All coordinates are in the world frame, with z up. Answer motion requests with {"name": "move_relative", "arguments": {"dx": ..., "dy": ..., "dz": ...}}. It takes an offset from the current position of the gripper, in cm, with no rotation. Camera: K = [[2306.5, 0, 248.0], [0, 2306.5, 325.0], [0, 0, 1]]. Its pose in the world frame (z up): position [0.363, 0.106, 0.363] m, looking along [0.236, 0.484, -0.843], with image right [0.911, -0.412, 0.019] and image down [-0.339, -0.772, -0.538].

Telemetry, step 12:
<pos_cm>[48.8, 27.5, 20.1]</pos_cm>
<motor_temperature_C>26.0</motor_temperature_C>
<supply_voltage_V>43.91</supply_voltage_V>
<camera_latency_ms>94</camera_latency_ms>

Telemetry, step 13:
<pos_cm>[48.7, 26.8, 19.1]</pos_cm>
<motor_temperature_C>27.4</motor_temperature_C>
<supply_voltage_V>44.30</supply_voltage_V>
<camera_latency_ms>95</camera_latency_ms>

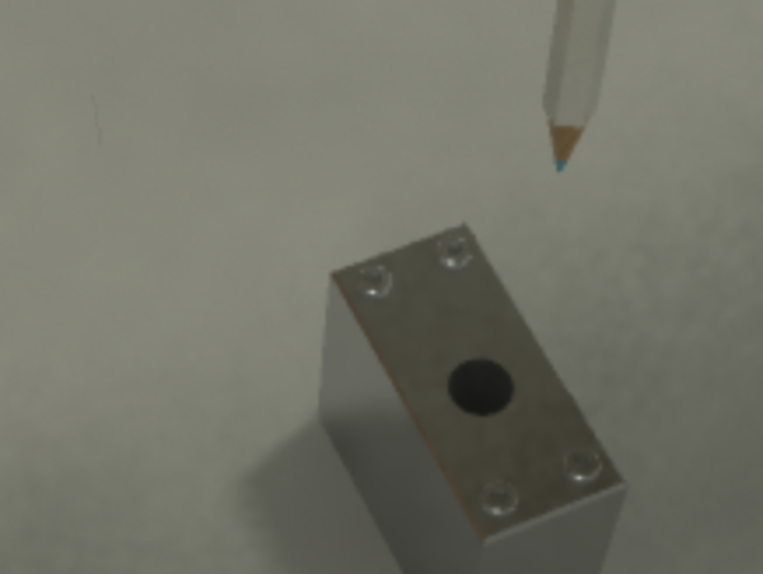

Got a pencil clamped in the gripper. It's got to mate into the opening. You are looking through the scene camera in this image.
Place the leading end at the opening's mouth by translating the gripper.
{"name": "move_relative", "arguments": {"dx": -0.6, "dy": 0.0, "dz": -5.5}}

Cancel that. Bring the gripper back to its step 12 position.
{"name": "move_relative", "arguments": {"dx": 0.1, "dy": 0.7, "dz": 1.0}}
